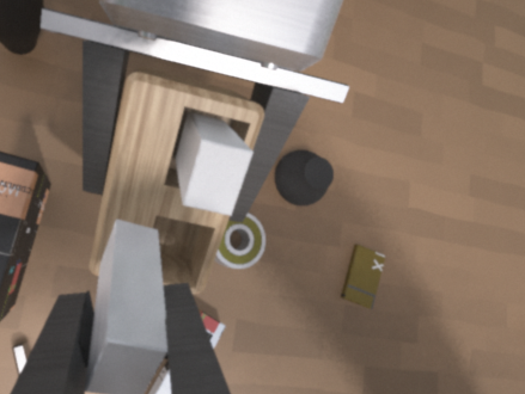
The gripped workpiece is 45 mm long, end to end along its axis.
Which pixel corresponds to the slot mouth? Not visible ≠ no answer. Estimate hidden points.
(176, 253)

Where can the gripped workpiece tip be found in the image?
(128, 246)

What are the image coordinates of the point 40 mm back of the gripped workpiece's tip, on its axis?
(125, 353)

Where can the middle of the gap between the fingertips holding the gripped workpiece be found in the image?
(126, 299)

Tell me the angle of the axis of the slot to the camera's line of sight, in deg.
30.8 degrees

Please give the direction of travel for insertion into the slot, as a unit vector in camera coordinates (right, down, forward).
[-0.03, -0.39, 0.92]

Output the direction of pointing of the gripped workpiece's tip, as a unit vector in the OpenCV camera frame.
[-0.09, -0.51, 0.85]

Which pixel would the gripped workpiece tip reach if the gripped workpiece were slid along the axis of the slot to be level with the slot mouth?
(130, 233)

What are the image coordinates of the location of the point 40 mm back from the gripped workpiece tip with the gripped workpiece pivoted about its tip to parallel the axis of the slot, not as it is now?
(115, 336)

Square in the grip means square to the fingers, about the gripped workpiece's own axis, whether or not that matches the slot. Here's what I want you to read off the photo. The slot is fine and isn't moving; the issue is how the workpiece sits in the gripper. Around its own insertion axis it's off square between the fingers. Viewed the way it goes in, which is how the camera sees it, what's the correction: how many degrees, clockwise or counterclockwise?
23.6 degrees counterclockwise

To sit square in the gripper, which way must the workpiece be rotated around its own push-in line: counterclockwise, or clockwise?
It must be rotated counterclockwise, by 23.6 degrees.

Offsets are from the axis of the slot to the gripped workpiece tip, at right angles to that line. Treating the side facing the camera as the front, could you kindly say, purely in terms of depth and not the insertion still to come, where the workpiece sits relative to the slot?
In front of it

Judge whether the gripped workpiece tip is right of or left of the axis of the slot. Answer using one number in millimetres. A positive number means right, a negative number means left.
-16.2

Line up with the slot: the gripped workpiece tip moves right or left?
right

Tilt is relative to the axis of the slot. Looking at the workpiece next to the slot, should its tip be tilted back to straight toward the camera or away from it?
Its tip should be tilted back away from the camera.

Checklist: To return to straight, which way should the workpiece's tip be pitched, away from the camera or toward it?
The tip should be pitched 7.9° away from the camera.

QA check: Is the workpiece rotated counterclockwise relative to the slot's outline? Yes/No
No

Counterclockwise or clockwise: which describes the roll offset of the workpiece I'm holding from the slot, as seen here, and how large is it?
Clockwise, 6.2°.
